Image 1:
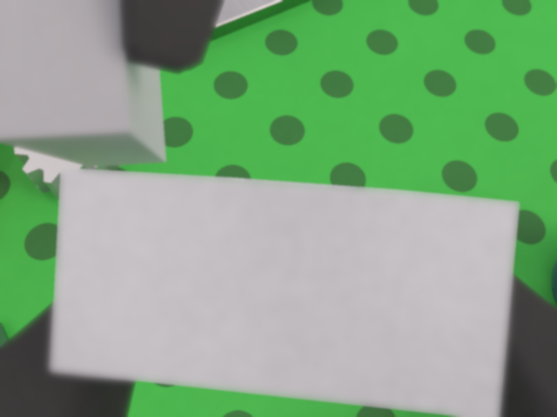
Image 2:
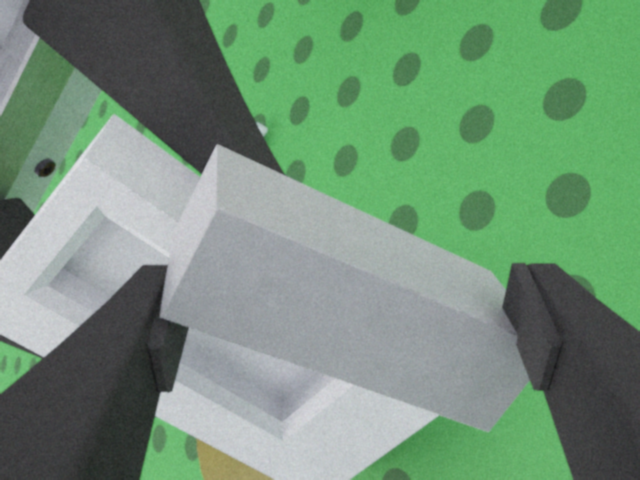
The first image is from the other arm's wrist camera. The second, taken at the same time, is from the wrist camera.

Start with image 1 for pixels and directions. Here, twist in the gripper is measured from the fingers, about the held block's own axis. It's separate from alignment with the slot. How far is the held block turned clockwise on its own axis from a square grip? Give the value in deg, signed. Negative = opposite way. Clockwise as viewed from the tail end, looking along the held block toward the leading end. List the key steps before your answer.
Across its leading end, its midline runs from (52, 157) to (153, 151)
Square in the fingers, that would run from (51, 155) to (149, 154)
So it's rolled about 29° clockwise
=> 29
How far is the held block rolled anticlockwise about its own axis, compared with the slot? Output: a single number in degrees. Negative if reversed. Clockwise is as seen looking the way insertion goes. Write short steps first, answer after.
Across its leading end, its midline runs from (52, 157) to (153, 151)
Matched to the slot, that would run from (56, 158) to (150, 150)
So it's rolled about 13° anticlockwise
=> 13
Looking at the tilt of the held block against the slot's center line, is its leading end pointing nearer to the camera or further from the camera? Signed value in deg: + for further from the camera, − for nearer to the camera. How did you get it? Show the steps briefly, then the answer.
If it were straight, the held block would be seen about 91° from end-on
It's seen about 95° from end-on
Its tail end leans 95 - 91 = 4° further from the camera, so its leading end points nearer to the camera
=> -4
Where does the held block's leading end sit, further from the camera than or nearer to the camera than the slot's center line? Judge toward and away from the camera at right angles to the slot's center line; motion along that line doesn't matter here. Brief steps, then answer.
Image 1: leading end at (103, 154), slot at (287, 183)
Image 2: leading end at (340, 253), slot at (202, 339)
Let g be the gap along the axis, d the offset away from image 1's camera, and s the offset to the right in image 1
s ≈ -25.2 mm
In image 1 it looks 2.2 mm out along the axis: 1.0 g + 0.01 d = 2.2
In image 2 it looks 16.9 mm across the axis (right is positive): 0.97 d - 0.24 s = 16.9
Solving: g = 2.1 mm, d = 11.2 mm
=> Further
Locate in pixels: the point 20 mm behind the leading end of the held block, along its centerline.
(92, 15)
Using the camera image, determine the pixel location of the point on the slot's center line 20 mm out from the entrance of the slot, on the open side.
(299, 29)
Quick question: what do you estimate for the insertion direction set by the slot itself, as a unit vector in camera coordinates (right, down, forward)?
[-0.07, 1.00, 0.05]
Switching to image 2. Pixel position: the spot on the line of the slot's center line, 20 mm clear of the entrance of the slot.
(184, 441)
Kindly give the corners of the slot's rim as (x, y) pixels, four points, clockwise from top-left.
(101, 223), (344, 380), (282, 430), (42, 293)
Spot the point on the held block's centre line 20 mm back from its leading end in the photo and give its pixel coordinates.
(371, 335)
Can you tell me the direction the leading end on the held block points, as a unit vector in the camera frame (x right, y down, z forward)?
[-0.15, -0.44, 0.88]
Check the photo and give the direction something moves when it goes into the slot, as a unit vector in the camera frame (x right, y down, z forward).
[-0.04, -0.53, 0.85]
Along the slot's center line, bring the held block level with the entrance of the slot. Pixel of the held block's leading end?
(339, 245)
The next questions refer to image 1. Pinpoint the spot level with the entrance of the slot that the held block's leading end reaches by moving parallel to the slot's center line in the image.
(102, 169)
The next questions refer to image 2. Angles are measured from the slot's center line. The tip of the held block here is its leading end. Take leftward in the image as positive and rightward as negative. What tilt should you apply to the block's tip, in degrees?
-6°
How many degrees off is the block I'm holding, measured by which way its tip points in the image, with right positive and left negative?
-6°
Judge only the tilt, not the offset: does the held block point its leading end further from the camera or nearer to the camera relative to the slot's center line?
Further
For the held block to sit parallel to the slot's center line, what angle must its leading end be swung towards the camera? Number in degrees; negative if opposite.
6
